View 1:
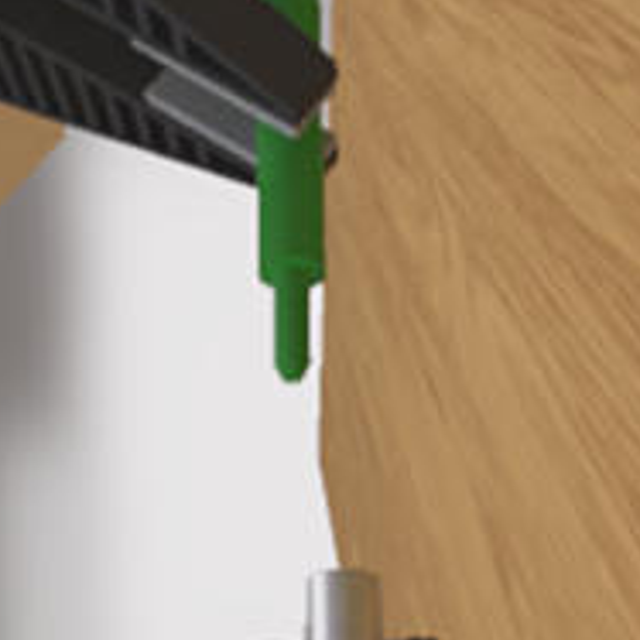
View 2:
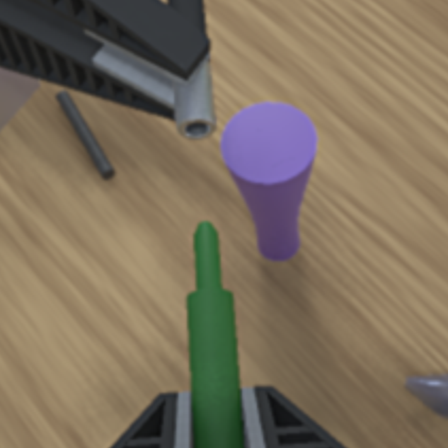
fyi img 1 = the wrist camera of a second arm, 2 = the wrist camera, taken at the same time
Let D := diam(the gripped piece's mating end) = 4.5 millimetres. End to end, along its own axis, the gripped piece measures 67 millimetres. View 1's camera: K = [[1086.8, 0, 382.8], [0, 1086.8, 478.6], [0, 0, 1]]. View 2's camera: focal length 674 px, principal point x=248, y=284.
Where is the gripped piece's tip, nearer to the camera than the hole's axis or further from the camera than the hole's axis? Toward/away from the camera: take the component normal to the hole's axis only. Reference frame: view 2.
Nearer
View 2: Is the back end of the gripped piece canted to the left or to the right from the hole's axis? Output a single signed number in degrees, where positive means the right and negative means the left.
-1
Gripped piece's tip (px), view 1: x=292, y=380
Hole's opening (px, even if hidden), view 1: x=343, y=577
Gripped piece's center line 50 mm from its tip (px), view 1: x=289, y=24
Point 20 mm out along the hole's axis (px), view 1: x=339, y=403
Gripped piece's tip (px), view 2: x=205, y=224
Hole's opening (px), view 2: x=196, y=129
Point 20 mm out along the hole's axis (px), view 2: x=205, y=222
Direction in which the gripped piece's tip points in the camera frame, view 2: [-0.08, -0.93, 0.35]
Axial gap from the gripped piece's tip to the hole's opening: 22.8 mm
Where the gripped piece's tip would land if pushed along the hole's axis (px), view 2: x=195, y=114
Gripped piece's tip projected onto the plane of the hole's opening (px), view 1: x=293, y=578
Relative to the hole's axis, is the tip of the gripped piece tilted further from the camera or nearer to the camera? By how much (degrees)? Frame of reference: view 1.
Further, 1°
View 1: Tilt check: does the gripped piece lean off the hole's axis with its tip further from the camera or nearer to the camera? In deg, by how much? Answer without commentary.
Further, 1°
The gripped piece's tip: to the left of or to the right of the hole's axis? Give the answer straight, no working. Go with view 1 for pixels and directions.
Left
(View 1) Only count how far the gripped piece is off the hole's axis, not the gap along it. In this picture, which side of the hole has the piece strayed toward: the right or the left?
It has strayed toward the left.
